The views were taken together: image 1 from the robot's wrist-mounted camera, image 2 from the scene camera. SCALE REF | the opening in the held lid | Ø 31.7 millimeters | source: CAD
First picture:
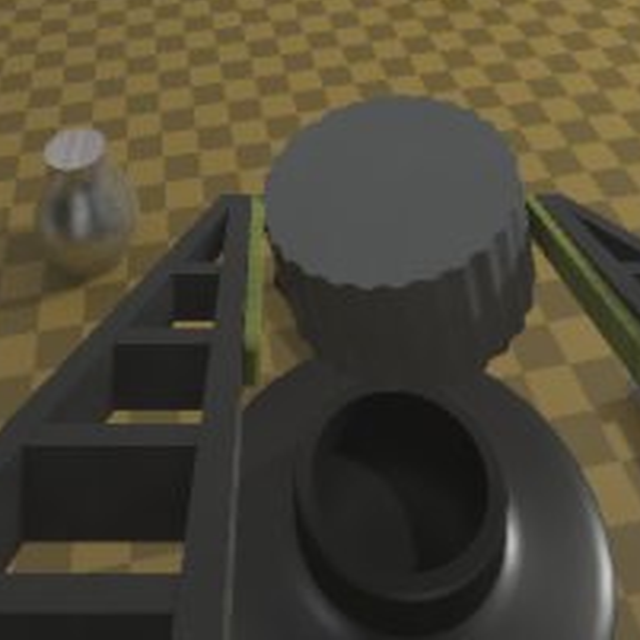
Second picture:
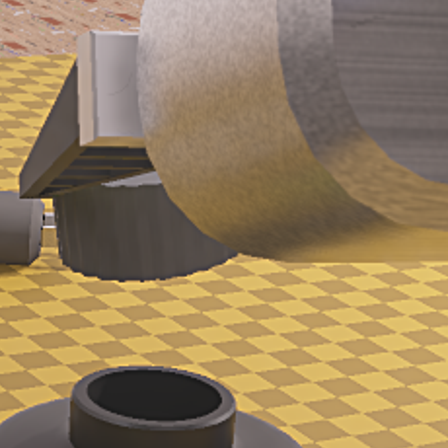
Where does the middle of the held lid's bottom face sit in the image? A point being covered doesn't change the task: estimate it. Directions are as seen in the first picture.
(408, 275)

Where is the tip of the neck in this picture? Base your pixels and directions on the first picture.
(398, 473)

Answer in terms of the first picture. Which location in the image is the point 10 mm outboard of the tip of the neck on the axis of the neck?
(399, 427)

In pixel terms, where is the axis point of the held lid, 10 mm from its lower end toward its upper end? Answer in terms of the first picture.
(396, 223)

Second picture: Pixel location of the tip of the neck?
(154, 394)

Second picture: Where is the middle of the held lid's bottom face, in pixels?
(154, 245)

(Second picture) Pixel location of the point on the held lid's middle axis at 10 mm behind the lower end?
(149, 194)

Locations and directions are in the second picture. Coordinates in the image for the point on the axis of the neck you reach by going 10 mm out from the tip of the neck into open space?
(158, 344)

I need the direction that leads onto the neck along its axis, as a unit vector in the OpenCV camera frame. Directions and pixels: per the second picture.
[-0.07, 0.94, 0.34]

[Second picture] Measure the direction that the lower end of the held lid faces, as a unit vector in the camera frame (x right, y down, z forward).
[0.10, 0.92, 0.39]

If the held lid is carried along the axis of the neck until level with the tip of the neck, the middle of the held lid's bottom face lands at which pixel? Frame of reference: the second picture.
(145, 369)

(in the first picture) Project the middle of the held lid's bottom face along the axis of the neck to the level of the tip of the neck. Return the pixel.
(407, 391)

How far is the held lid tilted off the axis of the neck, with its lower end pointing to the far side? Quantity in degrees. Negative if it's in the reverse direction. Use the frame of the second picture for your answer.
3

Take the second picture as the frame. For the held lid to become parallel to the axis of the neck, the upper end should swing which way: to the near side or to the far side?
Far side

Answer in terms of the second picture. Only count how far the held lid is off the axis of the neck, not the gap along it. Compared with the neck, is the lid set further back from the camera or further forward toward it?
Further back

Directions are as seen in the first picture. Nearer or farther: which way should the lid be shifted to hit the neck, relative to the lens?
Nearer
